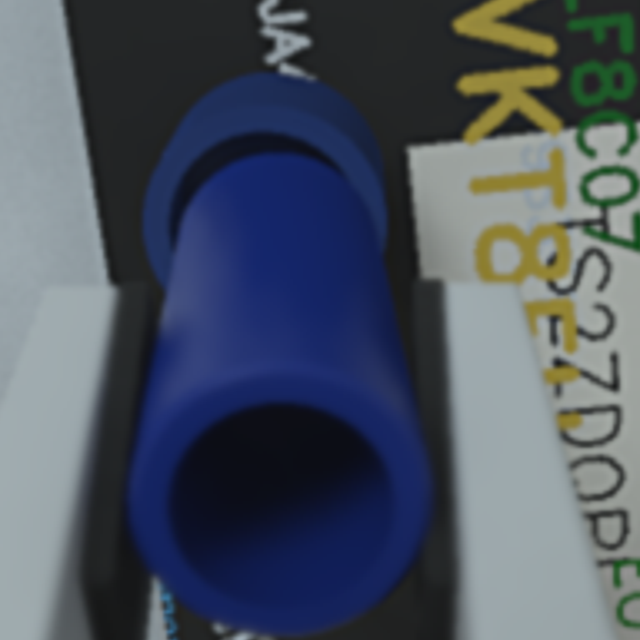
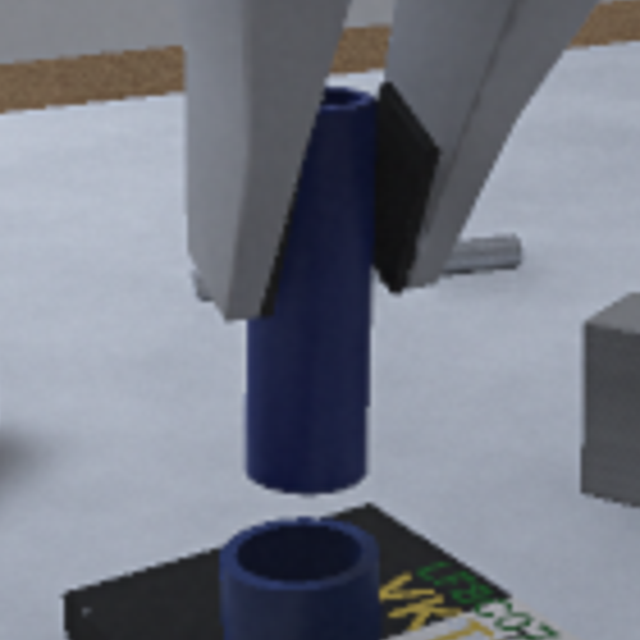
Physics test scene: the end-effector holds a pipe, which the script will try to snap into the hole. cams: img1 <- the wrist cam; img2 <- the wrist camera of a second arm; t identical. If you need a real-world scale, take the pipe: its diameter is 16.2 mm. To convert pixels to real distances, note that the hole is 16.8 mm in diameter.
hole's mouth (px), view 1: (264, 226)
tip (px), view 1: (278, 251)
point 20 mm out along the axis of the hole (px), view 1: (250, 289)
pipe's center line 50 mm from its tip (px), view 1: (281, 505)
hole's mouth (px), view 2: (299, 552)
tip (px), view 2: (306, 469)
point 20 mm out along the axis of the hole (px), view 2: (293, 411)
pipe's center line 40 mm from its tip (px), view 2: (311, 175)
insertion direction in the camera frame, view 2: [0.03, 0.97, 0.25]
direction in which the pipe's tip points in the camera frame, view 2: [-0.02, 0.97, 0.25]
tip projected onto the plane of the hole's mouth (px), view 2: (309, 547)
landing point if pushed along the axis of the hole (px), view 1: (284, 218)
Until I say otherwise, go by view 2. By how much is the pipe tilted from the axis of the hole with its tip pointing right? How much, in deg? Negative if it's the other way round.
-3
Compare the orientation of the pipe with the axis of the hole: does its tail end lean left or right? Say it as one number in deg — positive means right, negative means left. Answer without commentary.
3
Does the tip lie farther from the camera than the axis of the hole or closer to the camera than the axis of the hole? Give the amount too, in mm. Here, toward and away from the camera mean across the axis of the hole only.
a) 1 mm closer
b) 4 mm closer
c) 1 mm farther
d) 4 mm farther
c
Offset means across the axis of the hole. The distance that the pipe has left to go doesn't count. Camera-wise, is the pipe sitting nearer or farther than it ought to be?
farther
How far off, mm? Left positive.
-1 mm
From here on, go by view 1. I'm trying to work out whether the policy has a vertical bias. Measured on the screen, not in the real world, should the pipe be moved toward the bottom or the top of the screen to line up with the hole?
Bottom
